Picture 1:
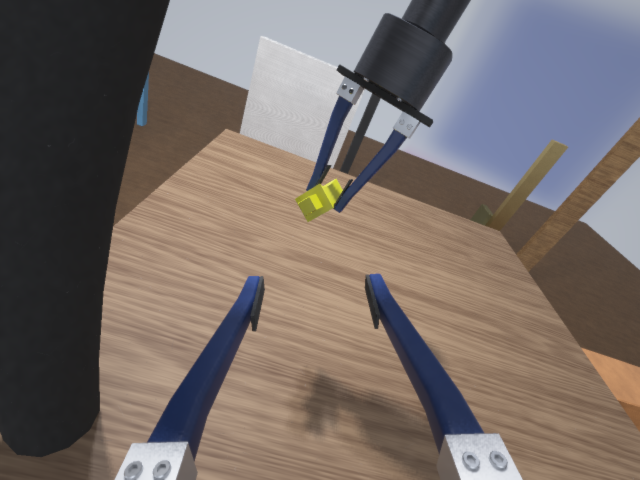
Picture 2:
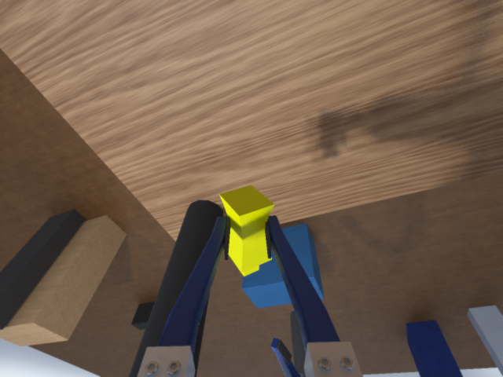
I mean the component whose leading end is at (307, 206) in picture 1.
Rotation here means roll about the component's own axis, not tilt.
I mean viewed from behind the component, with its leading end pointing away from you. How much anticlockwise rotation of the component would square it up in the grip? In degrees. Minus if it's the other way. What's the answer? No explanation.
-29

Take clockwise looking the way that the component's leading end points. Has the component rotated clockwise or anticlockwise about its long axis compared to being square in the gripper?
Anticlockwise

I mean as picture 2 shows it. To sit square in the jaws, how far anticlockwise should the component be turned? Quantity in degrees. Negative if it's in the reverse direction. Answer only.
-29

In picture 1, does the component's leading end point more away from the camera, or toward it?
Toward
